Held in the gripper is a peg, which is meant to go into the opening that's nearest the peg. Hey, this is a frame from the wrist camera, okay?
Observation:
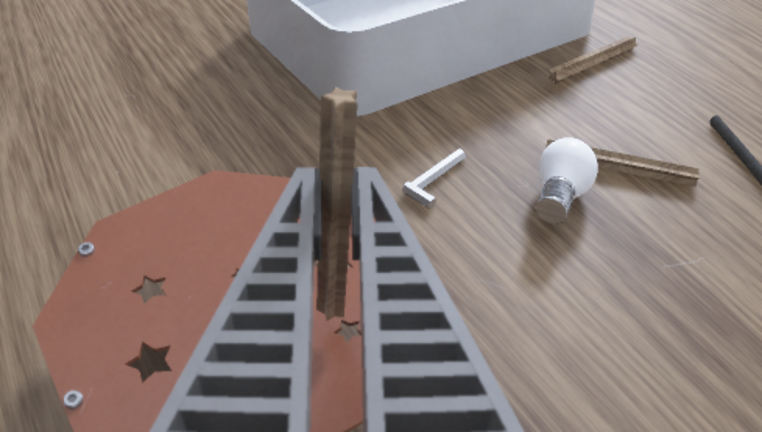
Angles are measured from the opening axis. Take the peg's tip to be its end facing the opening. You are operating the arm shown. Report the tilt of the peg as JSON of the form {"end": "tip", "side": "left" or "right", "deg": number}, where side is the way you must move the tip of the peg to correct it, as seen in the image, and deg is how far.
{"end": "tip", "side": "right", "deg": 4}
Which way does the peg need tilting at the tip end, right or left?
Right
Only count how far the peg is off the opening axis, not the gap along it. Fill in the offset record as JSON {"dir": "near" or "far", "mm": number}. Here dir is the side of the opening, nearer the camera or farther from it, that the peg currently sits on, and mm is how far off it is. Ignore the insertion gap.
{"dir": "far", "mm": 2.1}
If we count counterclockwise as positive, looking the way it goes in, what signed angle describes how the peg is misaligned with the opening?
-10°
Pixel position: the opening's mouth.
[348, 330]
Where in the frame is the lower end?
[331, 311]
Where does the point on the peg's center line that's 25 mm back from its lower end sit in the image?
[334, 251]
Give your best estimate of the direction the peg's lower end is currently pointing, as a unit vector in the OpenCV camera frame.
[-0.01, 0.75, 0.66]
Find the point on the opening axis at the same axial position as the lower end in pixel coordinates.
[348, 315]
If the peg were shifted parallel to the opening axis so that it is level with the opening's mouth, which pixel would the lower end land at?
[332, 325]
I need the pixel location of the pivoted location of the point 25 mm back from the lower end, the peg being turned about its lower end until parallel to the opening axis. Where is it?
[327, 252]
